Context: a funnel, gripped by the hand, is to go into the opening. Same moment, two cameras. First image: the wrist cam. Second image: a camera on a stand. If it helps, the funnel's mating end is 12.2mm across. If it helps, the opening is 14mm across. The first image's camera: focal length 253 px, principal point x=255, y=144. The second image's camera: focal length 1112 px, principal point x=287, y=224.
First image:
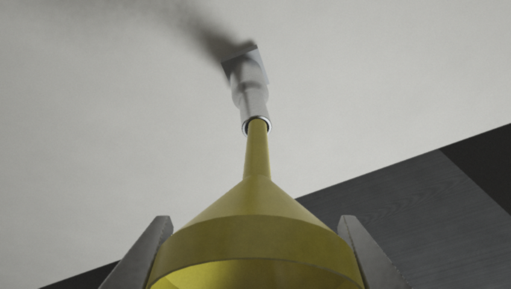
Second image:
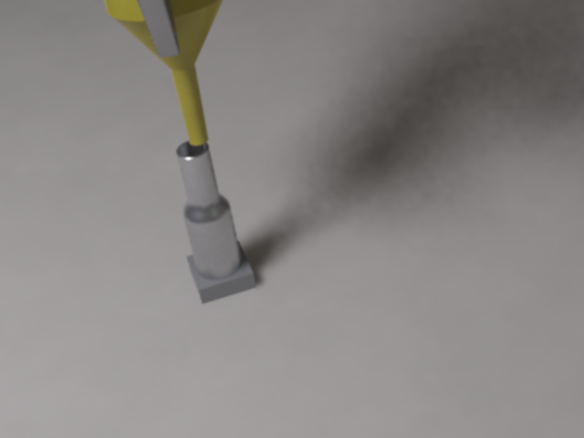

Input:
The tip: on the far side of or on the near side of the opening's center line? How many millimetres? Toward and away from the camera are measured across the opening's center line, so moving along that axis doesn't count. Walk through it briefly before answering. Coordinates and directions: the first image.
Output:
The first image: tip at x=257, y=126, opening at x=257, y=128
The second image: tip at x=199, y=140, opening at x=192, y=148
Let g be the gap along the axis, d the offset away from the first image's camera, and s the offset to the right in the first image
s ≈ 0.5 mm
In the first image it looks -1.1 mm out along the axis: 0.57 g + 0.82 d = -1.1
In the second image it looks 3.1 mm out along the axis: 0.84 g + 0.03 d - 0.55 s = 3.1
Solving: g = 4.2 mm, d = -4.2 mm
Answer: Near side, 4.2 mm
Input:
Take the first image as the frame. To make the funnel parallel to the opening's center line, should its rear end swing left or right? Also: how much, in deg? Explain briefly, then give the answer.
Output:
Tip at x=257, y=126
50 mm back along its center line: x=256, y=201
If it were straight, that would be at x=272, y=199
The difference has a component of 16.1 px left
At about 2.62 px/mm, that's 16.1 / 2.62 = 6.1 mm
Its rear end leans asin(6.1 / 50) = 7° that way, so its tip points right
Answer: Right, 7°
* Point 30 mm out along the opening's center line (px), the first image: x=264, y=164
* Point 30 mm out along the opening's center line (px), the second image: x=180, y=98
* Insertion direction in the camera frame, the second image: [0.14, 0.78, 0.62]
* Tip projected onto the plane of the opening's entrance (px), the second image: x=200, y=147
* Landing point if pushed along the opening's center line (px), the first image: x=256, y=122
